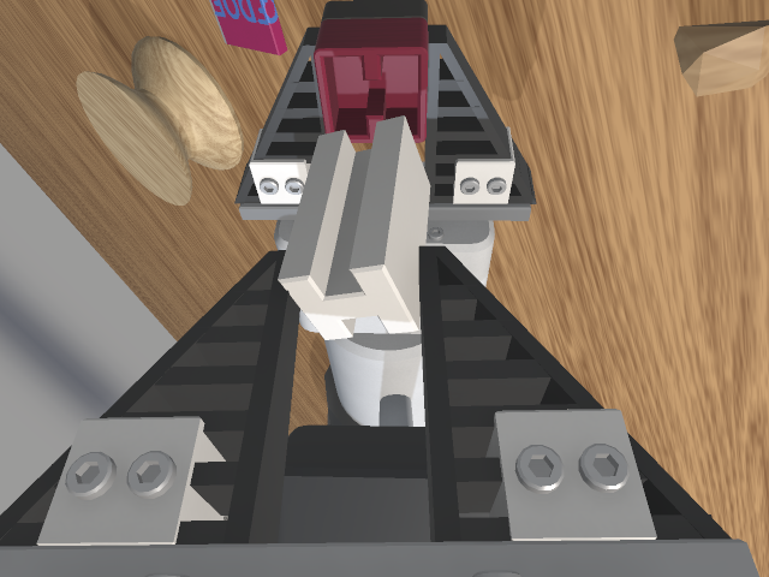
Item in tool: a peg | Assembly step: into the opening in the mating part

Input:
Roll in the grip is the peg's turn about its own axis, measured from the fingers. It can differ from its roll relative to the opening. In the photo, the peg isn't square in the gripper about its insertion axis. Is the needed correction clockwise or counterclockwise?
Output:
Clockwise

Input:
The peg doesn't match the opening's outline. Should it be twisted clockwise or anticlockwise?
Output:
clockwise

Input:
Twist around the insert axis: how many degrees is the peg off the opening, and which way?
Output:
17°, counterclockwise

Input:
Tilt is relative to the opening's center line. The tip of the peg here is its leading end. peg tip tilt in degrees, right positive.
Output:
3

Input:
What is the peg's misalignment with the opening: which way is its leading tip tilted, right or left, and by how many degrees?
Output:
Right, 3 degrees

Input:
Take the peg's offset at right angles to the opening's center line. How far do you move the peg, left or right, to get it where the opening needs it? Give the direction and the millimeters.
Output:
2.1 mm left
